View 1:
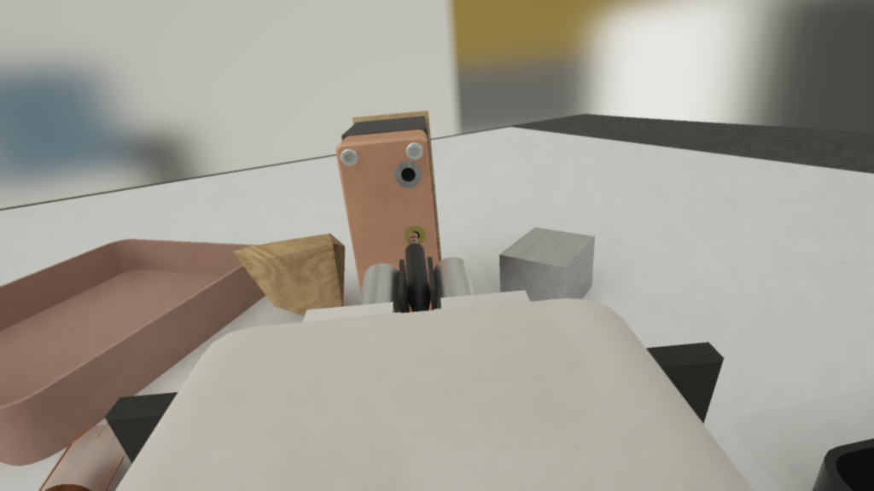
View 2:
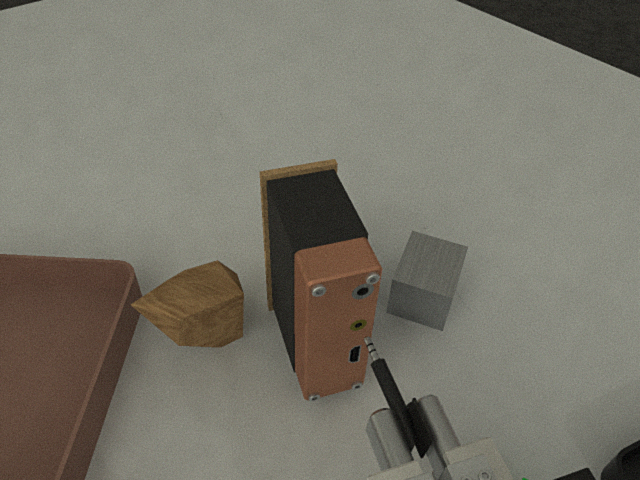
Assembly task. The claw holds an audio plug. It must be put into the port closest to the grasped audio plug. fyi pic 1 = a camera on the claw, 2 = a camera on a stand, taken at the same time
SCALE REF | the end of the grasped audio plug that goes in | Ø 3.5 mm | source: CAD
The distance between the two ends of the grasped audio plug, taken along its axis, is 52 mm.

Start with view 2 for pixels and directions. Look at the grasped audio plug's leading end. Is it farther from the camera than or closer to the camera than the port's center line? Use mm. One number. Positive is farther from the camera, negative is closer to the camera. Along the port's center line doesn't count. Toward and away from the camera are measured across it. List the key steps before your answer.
View 2: tip at (366, 337), port at (358, 325)
View 1: tip at (413, 235), port at (415, 235)
Let g be the gap along the axis, d the offset away from view 2's camera, and s the offset to the right in view 2
s ≈ 1.1 mm
In view 2 it looks 7.1 mm out along the axis: 0.85 g + 0.53 d = 7.1
In view 1 it looks -0.1 mm out along the axis: 0.36 g + 0.85 d - 0.39 s = -0.1
Solving: g = 11.0 mm, d = -4.3 mm
So: -4.3

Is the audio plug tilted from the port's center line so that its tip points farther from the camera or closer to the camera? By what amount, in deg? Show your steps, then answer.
Tip at (366, 337)
30 mm back along its center line: (391, 392)
If it were straight, that would be at (389, 390)
The difference has a component of 2.8 px farther from the camera
At about 0.97 px/mm, that's 2.8 / 0.97 = 2.9 mm
Its tail end leans asin(2.9 / 30) = 6° that way, so its tip points closer to the camera
So: closer, 6°

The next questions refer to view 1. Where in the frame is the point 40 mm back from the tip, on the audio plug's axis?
(418, 289)

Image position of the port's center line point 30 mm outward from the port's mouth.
(415, 265)

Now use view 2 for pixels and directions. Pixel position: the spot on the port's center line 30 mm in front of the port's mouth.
(380, 375)

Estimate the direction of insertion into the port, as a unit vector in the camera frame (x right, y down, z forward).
[-0.31, -0.69, 0.66]

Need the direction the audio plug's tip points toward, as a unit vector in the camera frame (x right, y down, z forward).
[-0.34, -0.74, 0.59]

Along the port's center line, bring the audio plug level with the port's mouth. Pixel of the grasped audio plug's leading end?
(358, 320)

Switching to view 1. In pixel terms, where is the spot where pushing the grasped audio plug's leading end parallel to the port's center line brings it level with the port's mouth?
(413, 226)

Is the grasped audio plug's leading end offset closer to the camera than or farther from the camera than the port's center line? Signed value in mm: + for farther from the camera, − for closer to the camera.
-4.4

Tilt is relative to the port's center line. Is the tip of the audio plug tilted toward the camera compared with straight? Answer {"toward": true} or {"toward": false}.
{"toward": true}

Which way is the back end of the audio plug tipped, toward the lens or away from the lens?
Away from the lens
